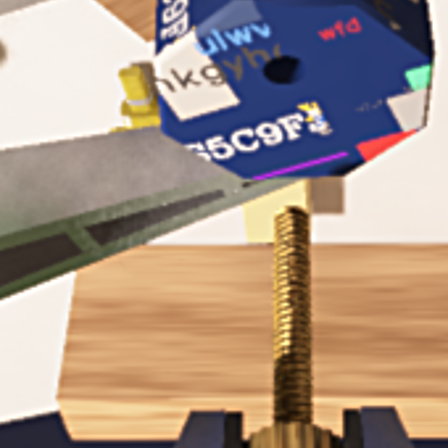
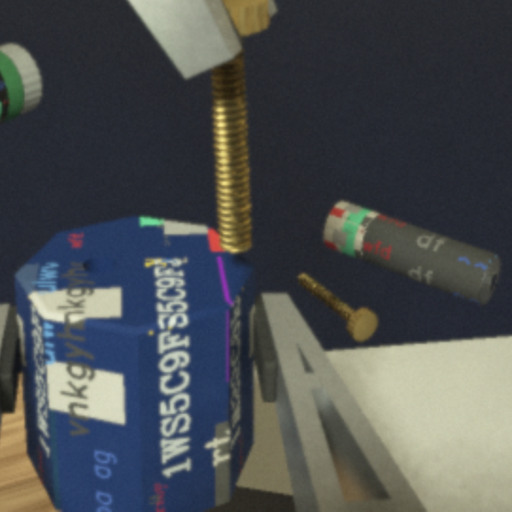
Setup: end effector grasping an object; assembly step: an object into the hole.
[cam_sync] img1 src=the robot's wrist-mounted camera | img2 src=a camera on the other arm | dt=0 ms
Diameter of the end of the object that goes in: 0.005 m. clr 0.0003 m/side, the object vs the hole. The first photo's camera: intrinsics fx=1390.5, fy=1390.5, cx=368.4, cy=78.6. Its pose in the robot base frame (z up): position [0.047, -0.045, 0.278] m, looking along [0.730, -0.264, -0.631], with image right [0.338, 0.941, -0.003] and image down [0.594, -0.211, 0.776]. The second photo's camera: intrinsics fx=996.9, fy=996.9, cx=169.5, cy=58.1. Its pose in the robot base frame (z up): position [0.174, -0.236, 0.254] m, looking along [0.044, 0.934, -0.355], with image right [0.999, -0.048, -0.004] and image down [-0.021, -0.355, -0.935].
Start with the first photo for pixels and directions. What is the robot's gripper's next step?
Shift the object 22.1 mm toward the viewer. Then slide it straight in.
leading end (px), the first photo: (291, 215)
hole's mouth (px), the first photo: (284, 70)
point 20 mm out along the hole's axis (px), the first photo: (290, 199)
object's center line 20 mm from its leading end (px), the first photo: (292, 343)
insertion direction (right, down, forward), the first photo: [-0.07, -0.75, 0.66]
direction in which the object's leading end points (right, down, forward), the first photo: [-0.04, -0.73, 0.68]
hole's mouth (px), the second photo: (100, 264)
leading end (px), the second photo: (235, 245)
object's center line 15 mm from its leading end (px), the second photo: (231, 152)
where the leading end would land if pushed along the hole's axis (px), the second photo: (235, 283)
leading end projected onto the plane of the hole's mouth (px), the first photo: (290, 177)
